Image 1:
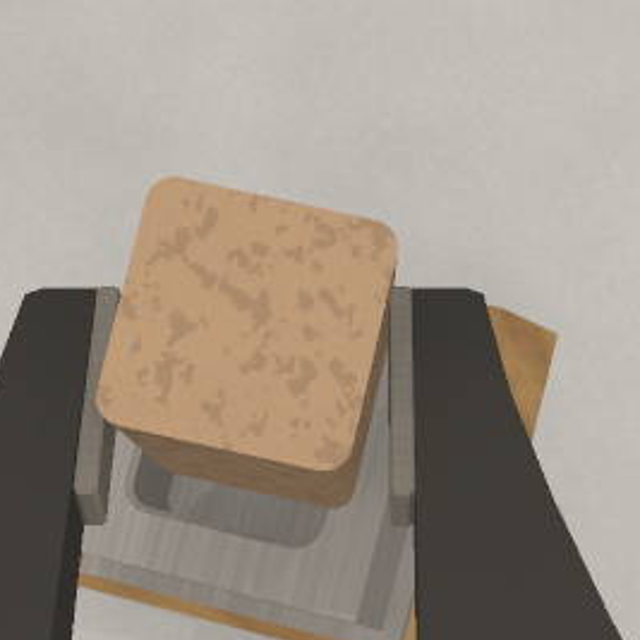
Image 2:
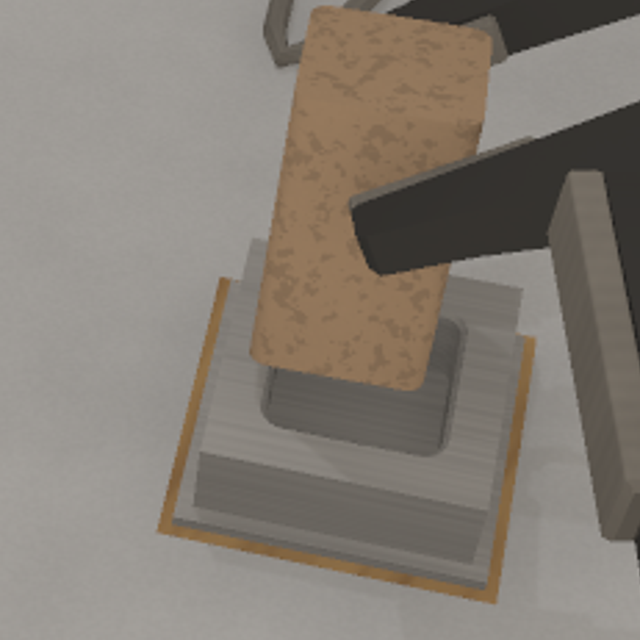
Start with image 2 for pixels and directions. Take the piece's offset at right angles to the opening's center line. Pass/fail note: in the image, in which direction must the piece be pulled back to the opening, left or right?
Right
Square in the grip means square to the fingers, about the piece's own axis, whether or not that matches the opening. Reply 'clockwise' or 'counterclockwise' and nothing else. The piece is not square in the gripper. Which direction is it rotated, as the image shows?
clockwise
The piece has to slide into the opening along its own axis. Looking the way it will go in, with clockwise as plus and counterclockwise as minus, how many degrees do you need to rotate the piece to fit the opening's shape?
+2°
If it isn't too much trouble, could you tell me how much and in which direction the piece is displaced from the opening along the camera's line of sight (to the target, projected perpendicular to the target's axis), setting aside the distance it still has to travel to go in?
3.3 mm away from the camera
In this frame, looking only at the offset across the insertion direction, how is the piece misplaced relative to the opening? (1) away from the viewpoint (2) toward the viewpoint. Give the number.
1
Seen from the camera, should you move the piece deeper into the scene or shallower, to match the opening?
Shallower
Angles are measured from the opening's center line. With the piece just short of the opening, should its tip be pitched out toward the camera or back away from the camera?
Back away from the camera
